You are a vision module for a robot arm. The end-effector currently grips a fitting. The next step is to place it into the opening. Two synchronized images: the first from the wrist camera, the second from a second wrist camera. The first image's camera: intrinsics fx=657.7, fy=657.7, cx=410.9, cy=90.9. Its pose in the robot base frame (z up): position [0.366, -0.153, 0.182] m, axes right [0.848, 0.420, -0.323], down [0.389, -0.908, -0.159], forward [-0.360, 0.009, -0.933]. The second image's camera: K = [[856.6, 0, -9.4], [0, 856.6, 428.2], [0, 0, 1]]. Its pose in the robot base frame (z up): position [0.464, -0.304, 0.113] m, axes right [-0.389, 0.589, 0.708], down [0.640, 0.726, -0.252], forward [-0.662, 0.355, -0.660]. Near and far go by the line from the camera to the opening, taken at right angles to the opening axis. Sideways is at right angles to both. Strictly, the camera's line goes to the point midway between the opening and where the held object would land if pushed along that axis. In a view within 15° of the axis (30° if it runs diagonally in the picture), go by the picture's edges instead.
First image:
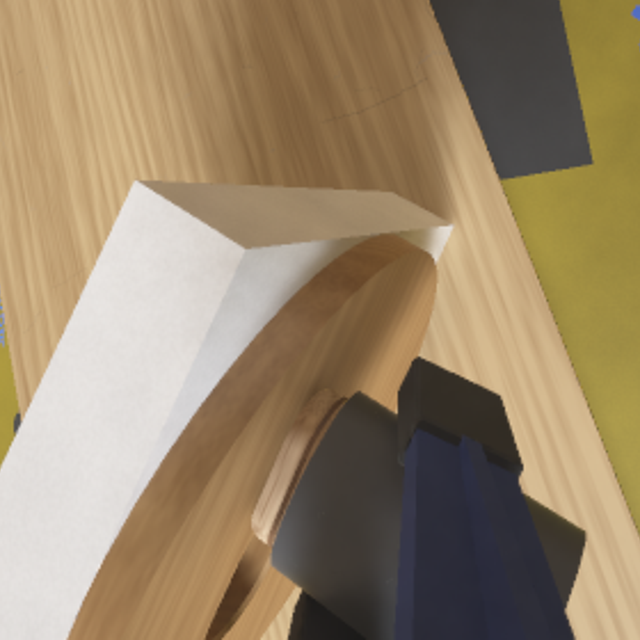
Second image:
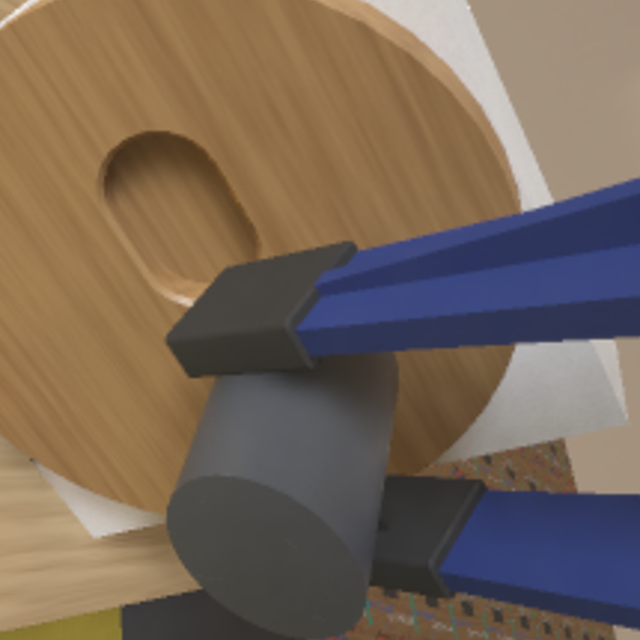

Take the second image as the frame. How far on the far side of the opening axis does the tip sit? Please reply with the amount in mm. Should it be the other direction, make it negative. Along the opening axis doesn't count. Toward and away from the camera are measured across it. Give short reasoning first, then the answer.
The second image: tip at [321, 335], opening at [178, 224]
The first image: tip at [290, 456], opening at [256, 563]
Let g be the gap along the axis, d the offset away from the second image's camera, and s the offset to the right in the second image
s ≈ 30.1 mm
In the second image it looks 6.7 mm out along the axis: 0.52 g + 0.84 d - 0.16 s = 6.7
In the first image it looks -5.5 mm out along the axis: 0.97 g + 0.03 d - 0.22 s = -5.5
Solving: g = 0.7 mm, d = 13.2 mm
Answer: 13.2

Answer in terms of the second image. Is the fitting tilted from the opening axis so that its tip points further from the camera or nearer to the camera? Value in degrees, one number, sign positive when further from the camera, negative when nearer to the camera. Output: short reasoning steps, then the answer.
Tip at [321, 335]
50 mm back along its center line: [268, 543]
If it were straight, that would be at [274, 536]
The difference has a component of 8.9 px further from the camera
At about 4.76 px/mm, that's 8.9 / 4.76 = 1.9 mm
Its back end leans asin(1.9 / 50) = 2° that way, so its tip points nearer to the camera
Answer: -2

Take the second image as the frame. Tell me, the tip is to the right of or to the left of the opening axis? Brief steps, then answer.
Tip at [321, 335], opening at [178, 224]
Gap along the axis ≈ 0.8 mm
Pushed straight in, it lands at [322, 332]
Its miss has a component of 172.7 px to the right
Scale that way ≈ 5.74 px/mm
Offset = 172.7 / 5.74 = 30.1 mm
Answer: right
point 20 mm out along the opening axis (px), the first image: [331, 627]
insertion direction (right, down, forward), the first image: [-0.85, -0.39, 0.36]
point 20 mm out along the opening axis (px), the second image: [148, 283]
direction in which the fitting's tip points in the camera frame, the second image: [0.40, -0.66, 0.63]
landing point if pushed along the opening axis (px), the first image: [287, 454]

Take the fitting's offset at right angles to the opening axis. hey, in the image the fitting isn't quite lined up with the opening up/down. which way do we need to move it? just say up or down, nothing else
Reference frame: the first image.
down
